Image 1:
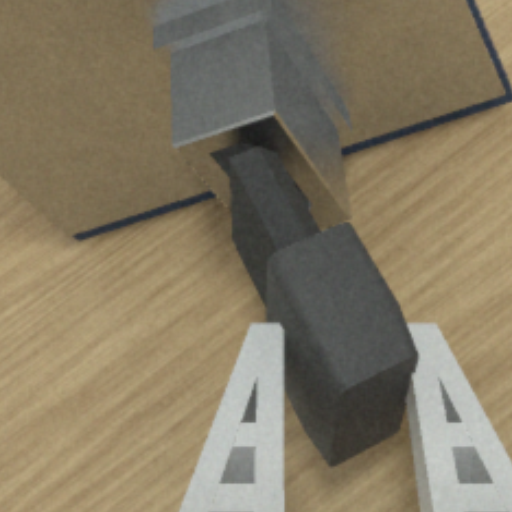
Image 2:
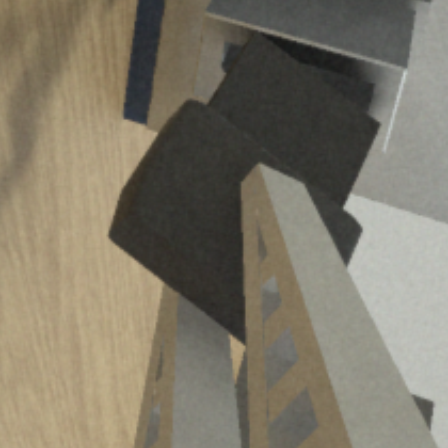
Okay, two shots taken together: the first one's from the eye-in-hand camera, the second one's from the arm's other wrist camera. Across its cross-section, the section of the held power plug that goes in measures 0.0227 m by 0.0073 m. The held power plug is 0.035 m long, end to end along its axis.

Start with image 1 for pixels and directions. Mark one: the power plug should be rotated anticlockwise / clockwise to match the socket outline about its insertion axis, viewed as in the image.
anticlockwise
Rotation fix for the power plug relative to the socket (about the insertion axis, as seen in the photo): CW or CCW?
CCW
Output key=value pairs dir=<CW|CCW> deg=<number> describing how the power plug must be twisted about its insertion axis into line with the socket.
dir=CCW deg=23
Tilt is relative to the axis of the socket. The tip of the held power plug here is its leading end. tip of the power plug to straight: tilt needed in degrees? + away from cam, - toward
+3°
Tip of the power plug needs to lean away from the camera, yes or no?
Yes
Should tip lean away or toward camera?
away
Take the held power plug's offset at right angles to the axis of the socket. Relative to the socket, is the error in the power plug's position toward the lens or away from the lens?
Toward the lens
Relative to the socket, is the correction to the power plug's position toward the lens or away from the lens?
Away from the lens
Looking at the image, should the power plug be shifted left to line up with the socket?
No
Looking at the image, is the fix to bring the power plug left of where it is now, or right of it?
The fix is to bring it right.
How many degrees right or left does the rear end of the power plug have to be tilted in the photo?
21° left.
